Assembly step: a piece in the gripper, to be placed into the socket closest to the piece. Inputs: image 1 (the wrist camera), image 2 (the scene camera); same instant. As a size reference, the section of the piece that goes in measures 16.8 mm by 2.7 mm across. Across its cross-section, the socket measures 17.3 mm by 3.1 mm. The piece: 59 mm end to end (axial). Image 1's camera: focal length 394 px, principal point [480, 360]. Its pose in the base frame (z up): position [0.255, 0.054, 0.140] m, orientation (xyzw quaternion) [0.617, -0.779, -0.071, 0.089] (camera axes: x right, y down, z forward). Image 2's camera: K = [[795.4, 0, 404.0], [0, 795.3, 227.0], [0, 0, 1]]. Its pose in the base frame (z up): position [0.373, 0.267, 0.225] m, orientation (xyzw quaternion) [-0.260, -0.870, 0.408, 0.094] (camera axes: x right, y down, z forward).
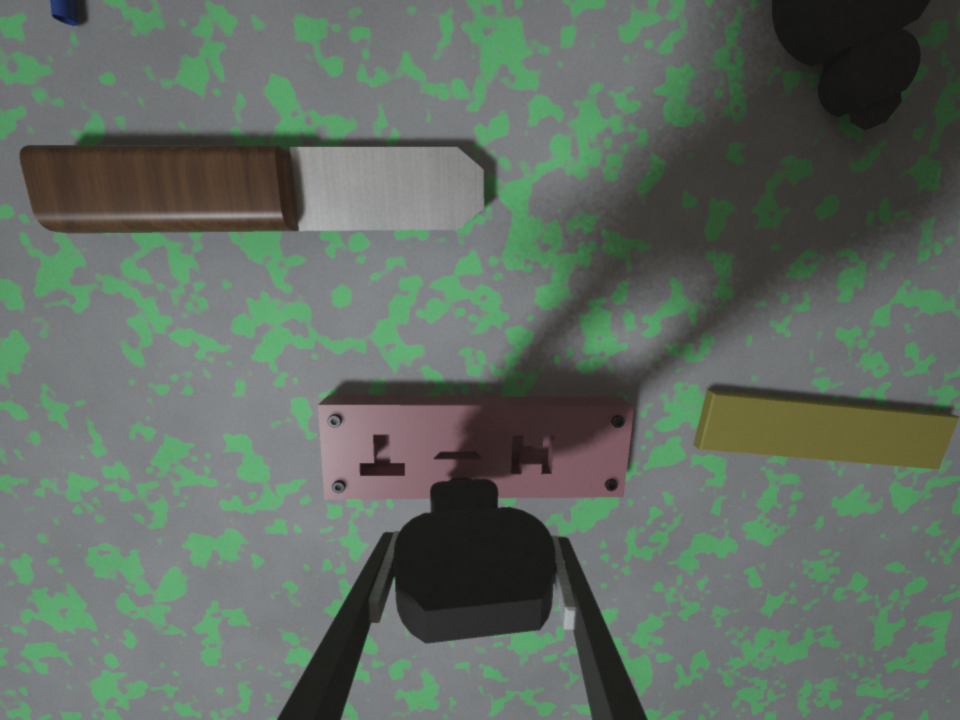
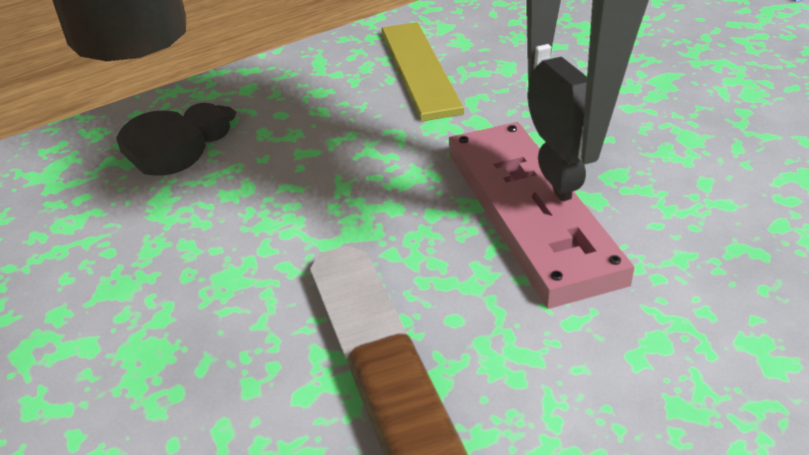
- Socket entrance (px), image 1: [458, 455]
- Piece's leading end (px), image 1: [459, 479]
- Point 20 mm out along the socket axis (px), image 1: [457, 485]
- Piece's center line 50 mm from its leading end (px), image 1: [478, 589]
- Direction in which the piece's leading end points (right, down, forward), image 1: [-0.14, -0.23, 0.96]
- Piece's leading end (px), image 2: [559, 197]
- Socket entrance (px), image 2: [540, 204]
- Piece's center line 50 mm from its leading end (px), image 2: [565, 90]
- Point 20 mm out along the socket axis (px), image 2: [543, 166]
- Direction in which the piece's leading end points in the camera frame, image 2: [0.06, 0.81, 0.58]
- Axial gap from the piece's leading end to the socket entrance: 0 mm
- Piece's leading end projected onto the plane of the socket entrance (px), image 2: [559, 198]
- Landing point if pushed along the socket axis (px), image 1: [459, 478]
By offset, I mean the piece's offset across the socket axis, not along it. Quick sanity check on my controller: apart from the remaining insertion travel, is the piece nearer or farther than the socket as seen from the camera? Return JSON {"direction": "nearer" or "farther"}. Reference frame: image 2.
{"direction": "farther"}
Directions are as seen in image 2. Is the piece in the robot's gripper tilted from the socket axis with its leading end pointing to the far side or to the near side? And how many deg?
Near side, 5°
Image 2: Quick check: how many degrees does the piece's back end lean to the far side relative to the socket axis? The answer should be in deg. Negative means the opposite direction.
5
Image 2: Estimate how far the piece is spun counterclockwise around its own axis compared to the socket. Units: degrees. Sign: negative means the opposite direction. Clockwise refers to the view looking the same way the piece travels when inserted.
1
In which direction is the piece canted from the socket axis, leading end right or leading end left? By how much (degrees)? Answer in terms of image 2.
Right, 2°
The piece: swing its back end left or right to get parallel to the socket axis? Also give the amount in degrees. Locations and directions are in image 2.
Right, 2°
